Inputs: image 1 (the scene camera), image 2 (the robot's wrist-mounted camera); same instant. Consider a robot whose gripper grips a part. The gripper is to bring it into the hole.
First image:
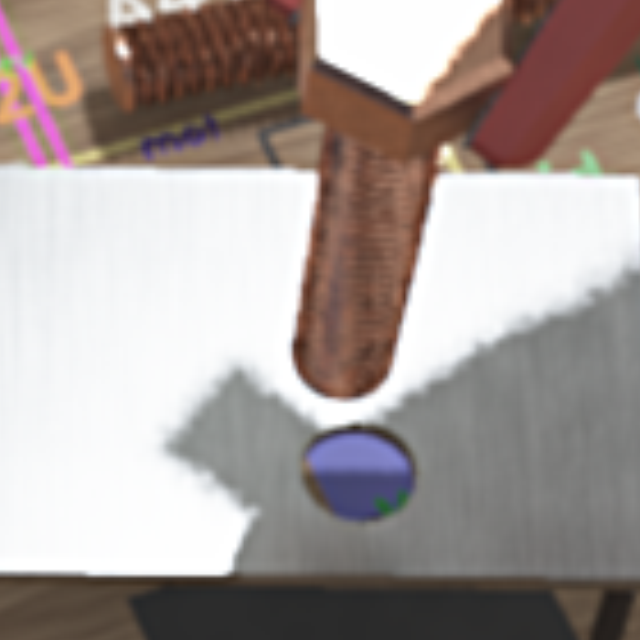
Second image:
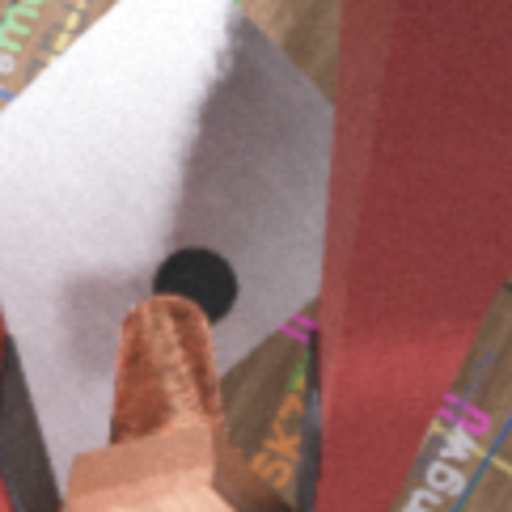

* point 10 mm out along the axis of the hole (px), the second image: (192, 295)
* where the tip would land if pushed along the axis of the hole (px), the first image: (321, 473)
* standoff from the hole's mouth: 32.9 mm
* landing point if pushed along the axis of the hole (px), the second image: (176, 307)
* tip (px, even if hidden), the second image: (165, 336)
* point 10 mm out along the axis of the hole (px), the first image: (365, 437)
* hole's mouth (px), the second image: (195, 288)
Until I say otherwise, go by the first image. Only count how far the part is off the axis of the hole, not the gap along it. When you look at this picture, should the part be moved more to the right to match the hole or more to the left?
right
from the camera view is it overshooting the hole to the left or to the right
to the left
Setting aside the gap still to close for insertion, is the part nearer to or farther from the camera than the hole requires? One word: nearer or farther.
nearer
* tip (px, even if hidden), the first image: (342, 356)
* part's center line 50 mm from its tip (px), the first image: (374, 193)
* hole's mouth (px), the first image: (358, 471)
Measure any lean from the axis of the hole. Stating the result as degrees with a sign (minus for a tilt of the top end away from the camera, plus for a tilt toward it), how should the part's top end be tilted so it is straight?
-6°
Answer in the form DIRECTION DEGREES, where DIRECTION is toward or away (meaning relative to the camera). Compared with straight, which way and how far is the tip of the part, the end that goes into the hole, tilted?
away 6
